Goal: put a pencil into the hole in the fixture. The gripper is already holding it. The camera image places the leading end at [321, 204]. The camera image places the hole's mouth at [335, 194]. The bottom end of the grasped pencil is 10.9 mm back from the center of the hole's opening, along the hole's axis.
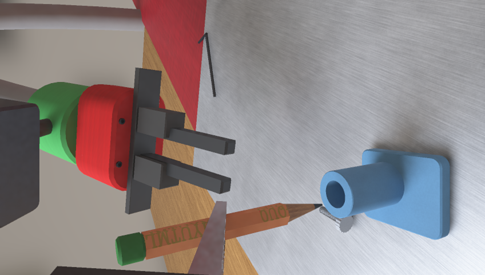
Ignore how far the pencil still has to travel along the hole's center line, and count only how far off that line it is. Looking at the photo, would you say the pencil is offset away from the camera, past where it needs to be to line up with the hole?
No
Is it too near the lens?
Yes
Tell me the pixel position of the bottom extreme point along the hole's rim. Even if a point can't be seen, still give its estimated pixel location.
[339, 208]
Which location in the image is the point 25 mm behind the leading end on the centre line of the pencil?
[277, 214]
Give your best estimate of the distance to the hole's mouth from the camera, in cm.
17.6 cm
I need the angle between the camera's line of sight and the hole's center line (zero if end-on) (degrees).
49.9
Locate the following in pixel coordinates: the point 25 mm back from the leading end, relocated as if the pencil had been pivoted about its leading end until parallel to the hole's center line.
[277, 214]
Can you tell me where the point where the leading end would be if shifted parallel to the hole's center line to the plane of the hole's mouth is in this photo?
[339, 200]
